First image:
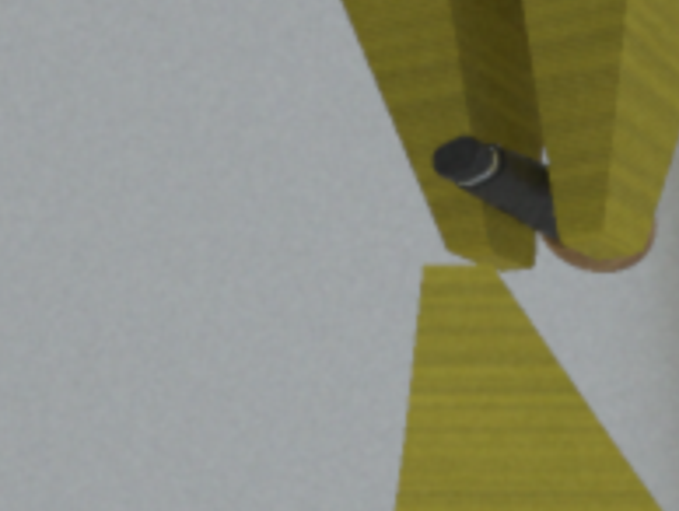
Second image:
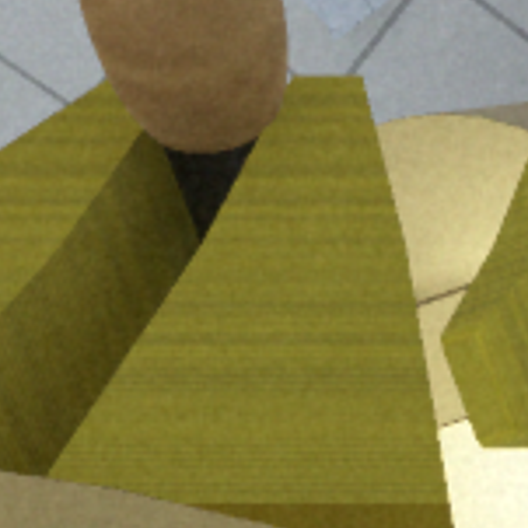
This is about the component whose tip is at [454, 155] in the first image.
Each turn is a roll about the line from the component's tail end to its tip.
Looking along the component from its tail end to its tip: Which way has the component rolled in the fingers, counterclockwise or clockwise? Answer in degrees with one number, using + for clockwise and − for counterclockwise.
+18
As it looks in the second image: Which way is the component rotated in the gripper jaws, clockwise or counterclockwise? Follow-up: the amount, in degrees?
18 degrees clockwise
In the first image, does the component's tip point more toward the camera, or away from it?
Toward
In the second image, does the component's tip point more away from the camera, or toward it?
Away
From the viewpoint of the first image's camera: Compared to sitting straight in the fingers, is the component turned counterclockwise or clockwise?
Counterclockwise
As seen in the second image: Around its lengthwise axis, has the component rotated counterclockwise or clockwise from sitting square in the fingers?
Clockwise
